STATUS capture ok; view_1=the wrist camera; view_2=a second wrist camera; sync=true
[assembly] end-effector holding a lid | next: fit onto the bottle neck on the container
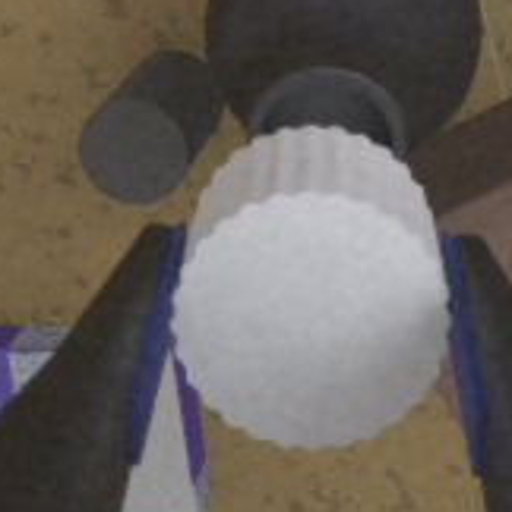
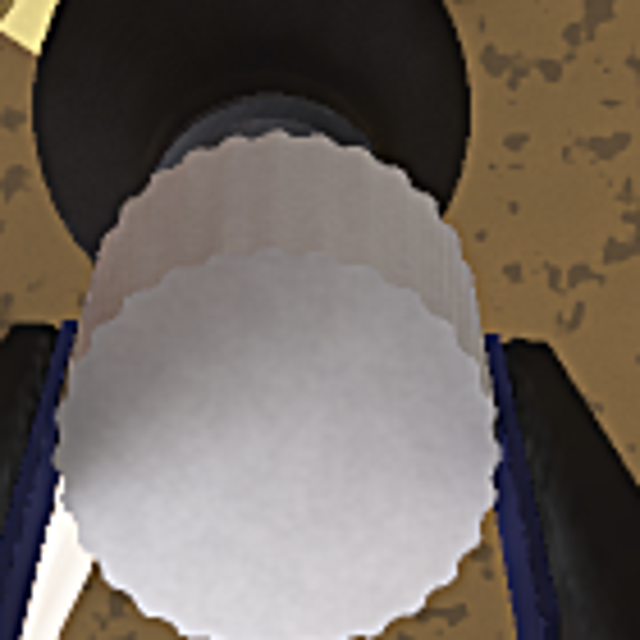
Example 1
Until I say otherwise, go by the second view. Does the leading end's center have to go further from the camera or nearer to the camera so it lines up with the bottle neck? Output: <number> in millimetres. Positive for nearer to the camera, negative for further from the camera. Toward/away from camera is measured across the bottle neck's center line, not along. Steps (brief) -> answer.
The second view: leading end at [281, 314], bottle neck at [268, 222]
The first view: leading end at [312, 240], bottle neck at [326, 143]
Let g be the gap along the axis, d the offset away from the second view's camera, and s the offset to the right in the second view
s ≈ 0.1 mm
In the second view it looks 5.9 mm out along the axis: 0.29 g + 0.96 d = 5.9
In the first view it looks 9.9 mm out along the axis: 0.44 g - 0.86 d + 0.23 s = 9.9
Solving: g = 21.7 mm, d = -0.4 mm
Final answer: -0.4
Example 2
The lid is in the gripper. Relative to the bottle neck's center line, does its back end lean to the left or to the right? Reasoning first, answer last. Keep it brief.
Leading end at [281, 314]
10 mm back along its center line: [278, 389]
If it were straight, that would be at [289, 370]
The difference has a component of 13.4 px to the left
At about 16.9 px/mm, that's 13.4 / 16.9 = 0.8 mm
Its back end leans asin(0.8 / 10) = 5° that way, so its leading end points to the right
Final answer: left
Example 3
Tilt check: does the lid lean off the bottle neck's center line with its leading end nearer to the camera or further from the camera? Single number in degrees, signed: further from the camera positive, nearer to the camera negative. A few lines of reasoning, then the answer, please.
Leading end at [281, 314]
10 mm back along its center line: [278, 389]
If it were straight, that would be at [289, 370]
The difference has a component of 17.0 px further from the camera
At about 16.28 px/mm, that's 17.0 / 16.28 = 1.0 mm
Its back end leans asin(1.0 / 10) = 6° that way, so its leading end points nearer to the camera
Final answer: -6
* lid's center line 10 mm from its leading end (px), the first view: [311, 283]
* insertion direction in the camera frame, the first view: [0.08, -0.29, 0.95]
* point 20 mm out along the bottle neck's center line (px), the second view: [280, 311]
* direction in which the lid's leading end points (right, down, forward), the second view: [0.02, -0.22, 0.97]
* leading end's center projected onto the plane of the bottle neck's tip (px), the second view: [268, 218]
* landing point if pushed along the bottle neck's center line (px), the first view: [326, 146]
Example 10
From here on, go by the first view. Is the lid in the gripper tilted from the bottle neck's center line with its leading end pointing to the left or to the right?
left
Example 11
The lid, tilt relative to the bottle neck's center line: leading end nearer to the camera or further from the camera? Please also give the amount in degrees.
further, 7°
